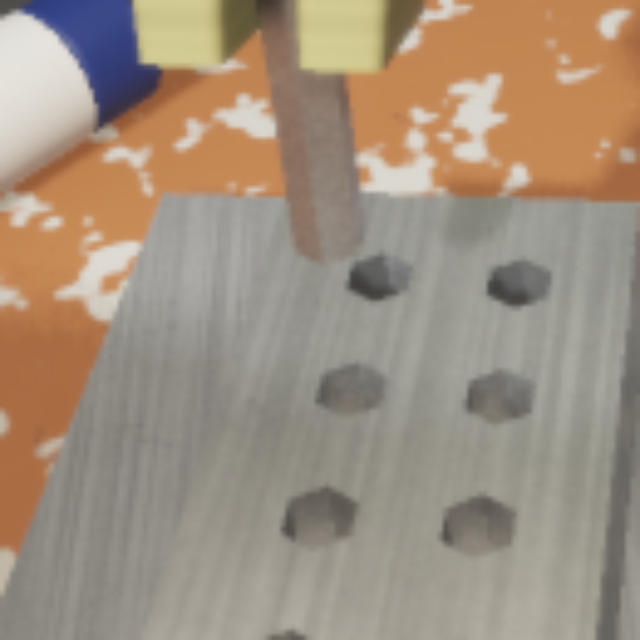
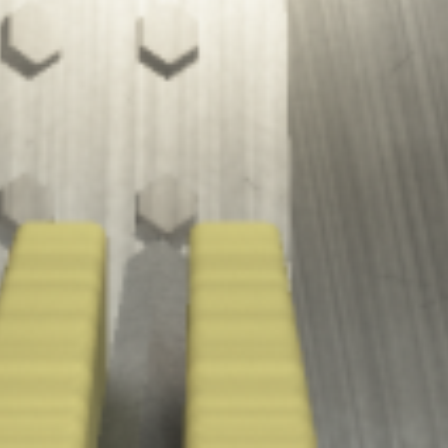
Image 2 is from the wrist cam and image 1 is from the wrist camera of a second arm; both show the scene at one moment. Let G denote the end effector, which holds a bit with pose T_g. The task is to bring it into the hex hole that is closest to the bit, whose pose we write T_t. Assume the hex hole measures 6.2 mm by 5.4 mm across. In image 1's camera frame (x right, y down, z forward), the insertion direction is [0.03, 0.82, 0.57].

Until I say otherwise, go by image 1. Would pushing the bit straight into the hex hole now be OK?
Yes. It's lined up and straight, so push it straight in.
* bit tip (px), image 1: (331, 244)
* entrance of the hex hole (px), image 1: (351, 389)
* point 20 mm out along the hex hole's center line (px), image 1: (325, 203)
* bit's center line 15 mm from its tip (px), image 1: (309, 89)
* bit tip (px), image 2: (159, 282)
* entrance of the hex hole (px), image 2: (166, 215)
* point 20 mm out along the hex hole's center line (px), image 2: (157, 302)
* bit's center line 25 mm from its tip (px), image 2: (144, 436)
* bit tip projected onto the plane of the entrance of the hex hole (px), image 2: (165, 215)
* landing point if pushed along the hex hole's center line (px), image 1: (351, 389)
